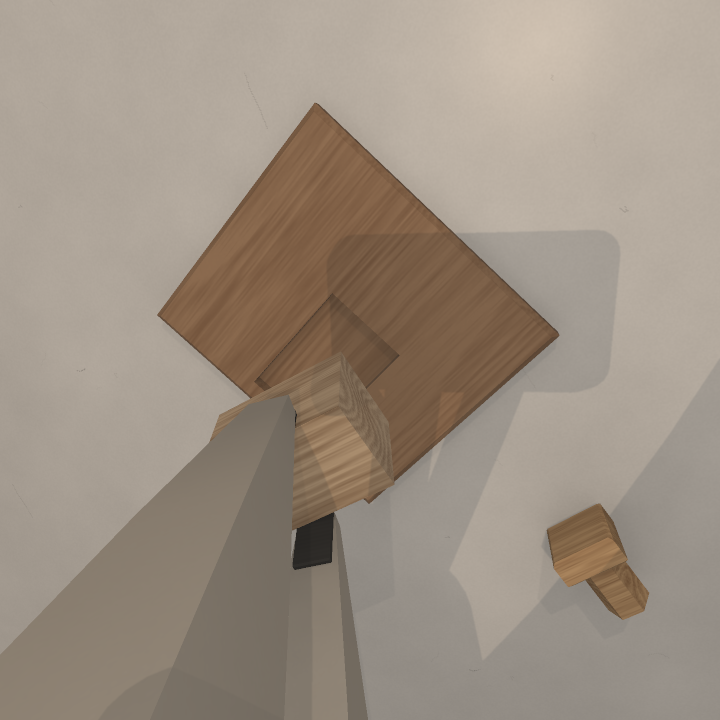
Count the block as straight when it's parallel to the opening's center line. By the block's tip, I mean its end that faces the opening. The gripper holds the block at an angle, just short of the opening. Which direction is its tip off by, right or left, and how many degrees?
Left, 12 degrees
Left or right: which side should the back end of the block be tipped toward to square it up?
Left
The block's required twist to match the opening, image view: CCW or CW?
CCW
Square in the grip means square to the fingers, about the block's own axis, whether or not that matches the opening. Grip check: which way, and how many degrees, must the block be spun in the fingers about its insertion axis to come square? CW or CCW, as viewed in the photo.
CW 15°
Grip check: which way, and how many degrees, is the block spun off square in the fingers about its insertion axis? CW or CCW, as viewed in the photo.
CCW 15°
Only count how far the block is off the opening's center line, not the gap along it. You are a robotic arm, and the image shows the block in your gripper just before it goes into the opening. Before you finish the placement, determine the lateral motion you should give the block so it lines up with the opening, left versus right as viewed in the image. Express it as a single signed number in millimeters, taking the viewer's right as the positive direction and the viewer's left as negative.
-2.3 mm
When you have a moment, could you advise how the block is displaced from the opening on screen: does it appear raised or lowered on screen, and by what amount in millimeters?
Lowered, 3.5 mm
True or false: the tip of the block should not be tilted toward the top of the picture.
True
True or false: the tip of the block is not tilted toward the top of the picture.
False
